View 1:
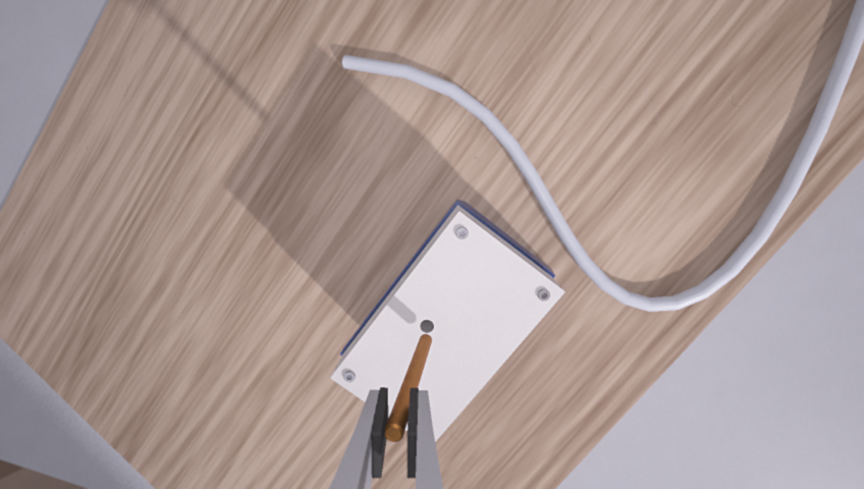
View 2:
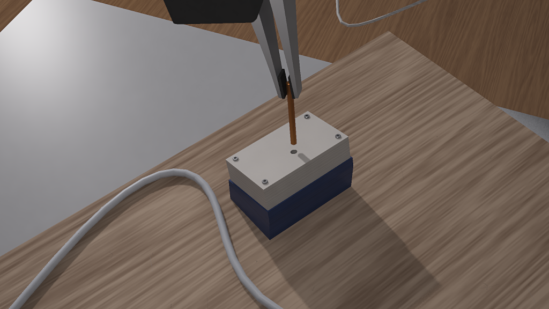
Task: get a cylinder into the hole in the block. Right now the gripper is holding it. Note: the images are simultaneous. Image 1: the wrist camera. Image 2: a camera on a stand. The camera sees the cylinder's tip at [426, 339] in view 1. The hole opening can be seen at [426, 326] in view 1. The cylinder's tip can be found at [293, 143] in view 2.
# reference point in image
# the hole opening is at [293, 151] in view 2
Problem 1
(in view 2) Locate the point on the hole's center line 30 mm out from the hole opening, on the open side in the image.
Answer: [288, 119]
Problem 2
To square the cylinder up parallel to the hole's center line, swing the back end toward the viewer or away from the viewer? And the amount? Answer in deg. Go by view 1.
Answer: 1° away
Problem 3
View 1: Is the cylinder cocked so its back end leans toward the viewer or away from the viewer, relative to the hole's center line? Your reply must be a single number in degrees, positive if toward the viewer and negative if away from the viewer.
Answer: +1
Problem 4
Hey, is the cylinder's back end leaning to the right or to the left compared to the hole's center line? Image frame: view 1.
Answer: left
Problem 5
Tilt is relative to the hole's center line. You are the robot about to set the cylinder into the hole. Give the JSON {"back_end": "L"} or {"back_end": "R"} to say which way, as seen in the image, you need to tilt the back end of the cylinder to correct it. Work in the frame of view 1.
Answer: {"back_end": "R"}
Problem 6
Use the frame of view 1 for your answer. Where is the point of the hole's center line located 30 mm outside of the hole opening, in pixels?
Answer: [422, 364]
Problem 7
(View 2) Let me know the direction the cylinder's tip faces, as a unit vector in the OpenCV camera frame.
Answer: [0.07, 0.74, 0.67]
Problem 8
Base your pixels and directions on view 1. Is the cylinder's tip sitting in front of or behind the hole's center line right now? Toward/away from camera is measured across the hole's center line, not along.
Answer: behind
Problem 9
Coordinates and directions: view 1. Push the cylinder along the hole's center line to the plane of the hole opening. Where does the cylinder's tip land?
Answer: [426, 332]
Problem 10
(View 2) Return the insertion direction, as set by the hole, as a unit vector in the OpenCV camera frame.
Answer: [0.14, 0.76, 0.63]
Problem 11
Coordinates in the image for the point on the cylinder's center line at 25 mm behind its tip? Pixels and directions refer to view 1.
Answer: [415, 371]
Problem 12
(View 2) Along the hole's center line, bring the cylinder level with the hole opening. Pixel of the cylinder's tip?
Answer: [294, 149]
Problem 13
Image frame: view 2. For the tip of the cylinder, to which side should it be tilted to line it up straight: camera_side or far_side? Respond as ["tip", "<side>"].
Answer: ["tip", "camera_side"]
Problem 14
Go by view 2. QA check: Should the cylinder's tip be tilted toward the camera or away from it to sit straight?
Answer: The tip should be tilted 3° toward the camera.
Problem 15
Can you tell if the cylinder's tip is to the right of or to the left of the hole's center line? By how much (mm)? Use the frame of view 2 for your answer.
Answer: 1 mm right
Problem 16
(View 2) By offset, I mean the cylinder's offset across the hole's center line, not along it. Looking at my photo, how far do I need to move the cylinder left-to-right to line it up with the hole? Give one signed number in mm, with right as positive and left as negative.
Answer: -1 mm
